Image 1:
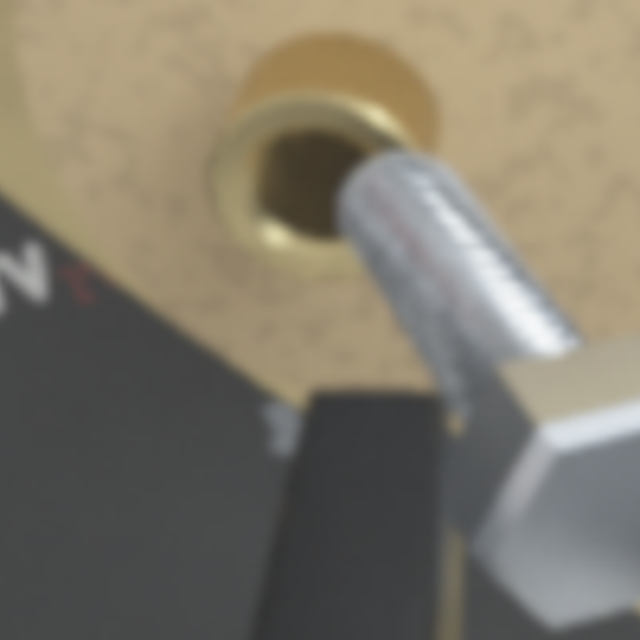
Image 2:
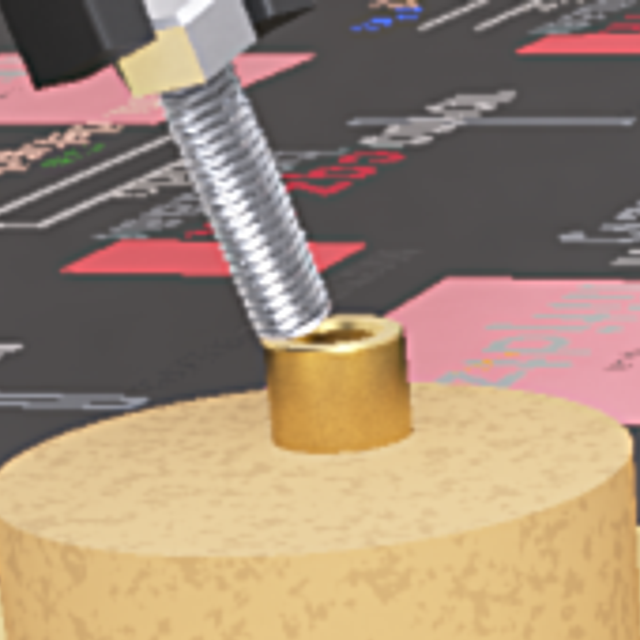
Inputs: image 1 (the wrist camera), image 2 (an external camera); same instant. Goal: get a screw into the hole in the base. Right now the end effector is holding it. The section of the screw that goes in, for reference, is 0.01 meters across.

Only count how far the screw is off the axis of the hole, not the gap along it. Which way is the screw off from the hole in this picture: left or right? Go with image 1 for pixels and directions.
right

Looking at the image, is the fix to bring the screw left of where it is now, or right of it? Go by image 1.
The fix is to bring it left.

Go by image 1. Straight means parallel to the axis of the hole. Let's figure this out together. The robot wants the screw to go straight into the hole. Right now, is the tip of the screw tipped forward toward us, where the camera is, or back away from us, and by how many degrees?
Back away from us, 6.4 degrees.

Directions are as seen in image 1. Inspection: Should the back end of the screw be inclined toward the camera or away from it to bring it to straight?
The back end should be inclined 6.4° away from the camera.

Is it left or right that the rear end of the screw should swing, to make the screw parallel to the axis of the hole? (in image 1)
left

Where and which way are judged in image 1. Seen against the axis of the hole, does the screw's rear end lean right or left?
right

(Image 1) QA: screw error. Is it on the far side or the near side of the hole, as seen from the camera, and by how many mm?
Near side, 2.3 mm

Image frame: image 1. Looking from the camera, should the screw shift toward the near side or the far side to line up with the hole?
Far side
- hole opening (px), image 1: [317, 192]
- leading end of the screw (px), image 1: [399, 204]
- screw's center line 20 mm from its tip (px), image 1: [485, 329]
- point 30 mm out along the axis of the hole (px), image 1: [255, 401]
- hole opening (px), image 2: [333, 332]
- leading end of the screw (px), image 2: [294, 320]
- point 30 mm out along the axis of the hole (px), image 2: [310, 81]
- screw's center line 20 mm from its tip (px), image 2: [234, 175]
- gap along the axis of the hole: 2.9 mm
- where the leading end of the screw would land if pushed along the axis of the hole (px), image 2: [296, 344]
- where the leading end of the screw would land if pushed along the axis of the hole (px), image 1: [402, 187]

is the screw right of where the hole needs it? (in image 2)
no

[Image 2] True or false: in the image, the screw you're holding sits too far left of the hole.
True
